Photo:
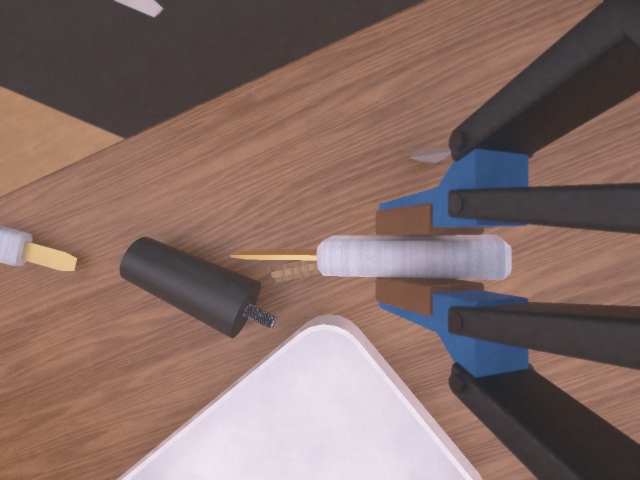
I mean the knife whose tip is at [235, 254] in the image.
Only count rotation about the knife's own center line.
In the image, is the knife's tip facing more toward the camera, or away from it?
Away

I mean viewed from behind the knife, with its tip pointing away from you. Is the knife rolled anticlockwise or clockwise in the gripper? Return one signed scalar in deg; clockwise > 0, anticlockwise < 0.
-8

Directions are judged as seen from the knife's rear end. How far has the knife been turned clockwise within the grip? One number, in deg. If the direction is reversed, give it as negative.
-8
